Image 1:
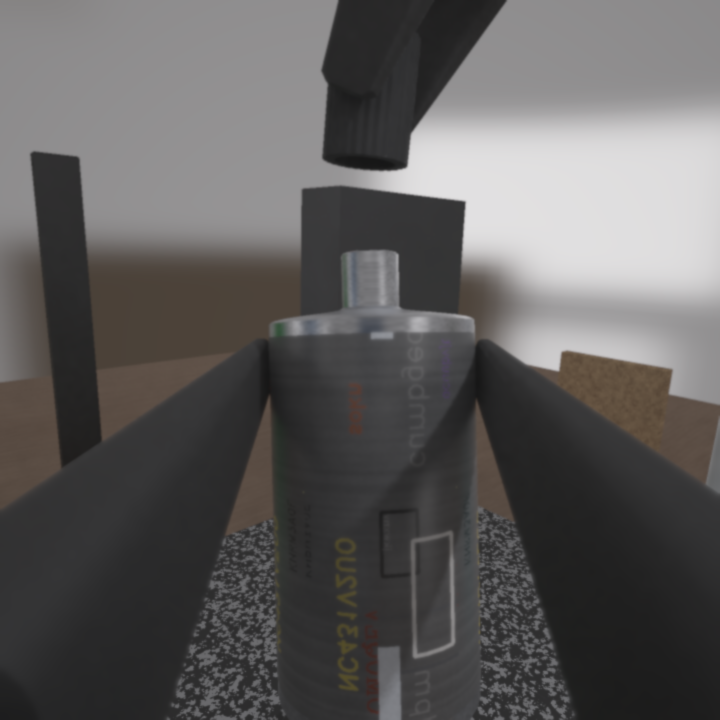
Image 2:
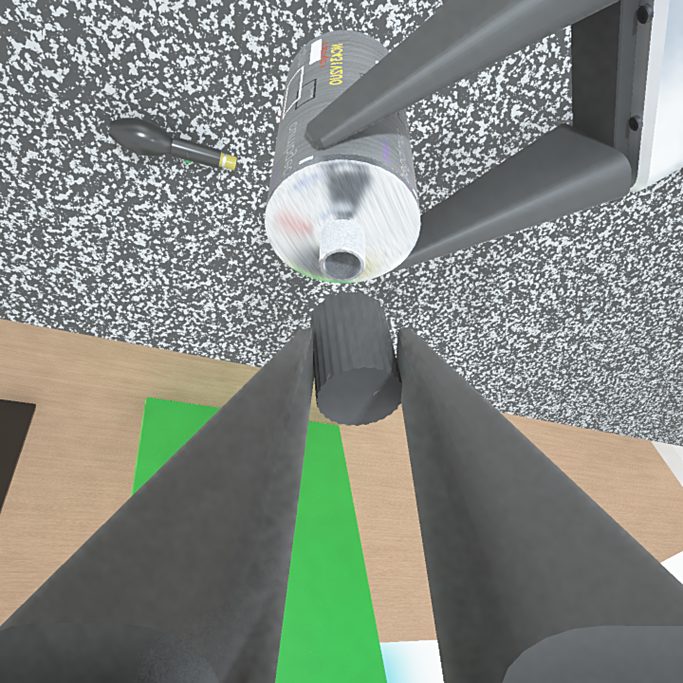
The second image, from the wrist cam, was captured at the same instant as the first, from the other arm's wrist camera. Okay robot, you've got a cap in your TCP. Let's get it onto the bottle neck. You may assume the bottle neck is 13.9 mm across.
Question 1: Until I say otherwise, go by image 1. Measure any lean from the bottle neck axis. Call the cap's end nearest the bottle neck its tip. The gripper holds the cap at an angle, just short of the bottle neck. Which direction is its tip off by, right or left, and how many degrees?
Left, 7 degrees

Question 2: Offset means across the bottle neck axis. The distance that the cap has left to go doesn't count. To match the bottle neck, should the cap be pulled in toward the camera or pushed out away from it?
Pushed out

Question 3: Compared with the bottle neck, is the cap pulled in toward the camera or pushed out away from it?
Pulled in

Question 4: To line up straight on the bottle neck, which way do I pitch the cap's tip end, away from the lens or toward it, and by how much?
Toward the lens, 9°
